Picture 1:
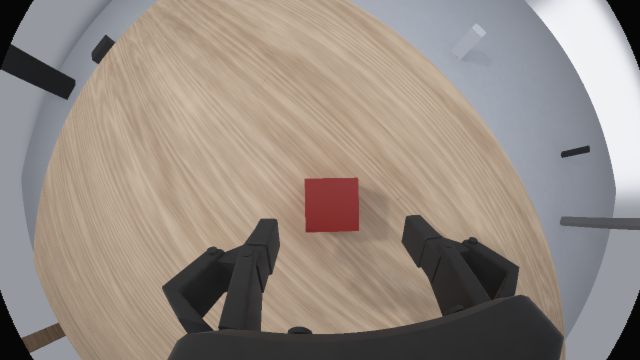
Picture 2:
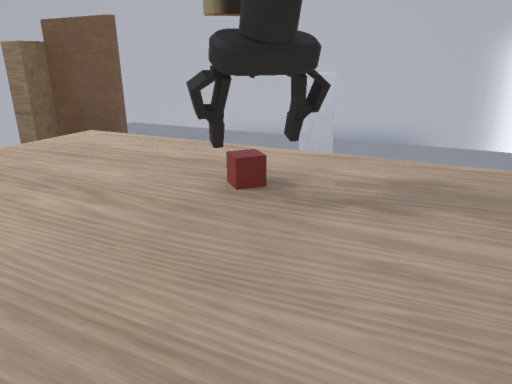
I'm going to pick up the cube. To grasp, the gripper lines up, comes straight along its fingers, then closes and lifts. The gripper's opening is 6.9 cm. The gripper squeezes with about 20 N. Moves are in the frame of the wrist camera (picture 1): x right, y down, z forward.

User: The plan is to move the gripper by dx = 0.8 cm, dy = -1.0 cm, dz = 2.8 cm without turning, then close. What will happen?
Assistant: It's held firmly, and lifts cleanly.

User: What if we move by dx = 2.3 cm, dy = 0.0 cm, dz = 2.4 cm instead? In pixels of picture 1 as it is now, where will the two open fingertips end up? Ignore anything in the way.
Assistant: (321, 224) and (419, 220)

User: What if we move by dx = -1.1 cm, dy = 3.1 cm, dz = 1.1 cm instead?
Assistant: (267, 274) and (377, 273)
